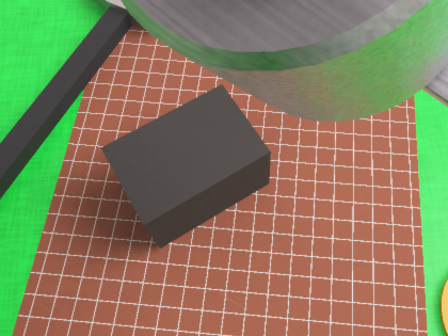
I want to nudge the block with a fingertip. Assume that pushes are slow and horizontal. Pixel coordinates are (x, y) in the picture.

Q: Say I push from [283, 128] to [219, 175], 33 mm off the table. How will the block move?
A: It slides, and turns clockwise by about 20° (seen from above).
